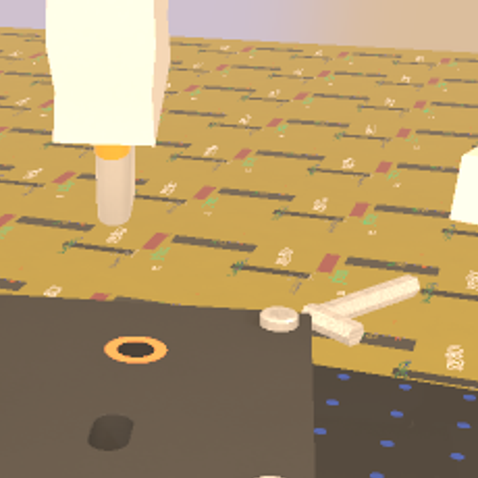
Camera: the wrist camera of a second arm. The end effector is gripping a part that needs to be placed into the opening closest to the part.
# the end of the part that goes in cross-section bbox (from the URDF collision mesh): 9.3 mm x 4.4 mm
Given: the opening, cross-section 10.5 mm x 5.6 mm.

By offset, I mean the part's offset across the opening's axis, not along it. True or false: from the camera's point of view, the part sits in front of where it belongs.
False

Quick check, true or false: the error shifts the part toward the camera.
False

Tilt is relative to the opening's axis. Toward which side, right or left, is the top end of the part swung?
left

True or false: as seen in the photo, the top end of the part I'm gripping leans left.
True

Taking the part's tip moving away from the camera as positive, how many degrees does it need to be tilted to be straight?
-19°

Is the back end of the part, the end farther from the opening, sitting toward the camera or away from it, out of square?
Toward the camera

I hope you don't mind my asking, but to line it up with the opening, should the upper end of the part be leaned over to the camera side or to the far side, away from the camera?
Far side
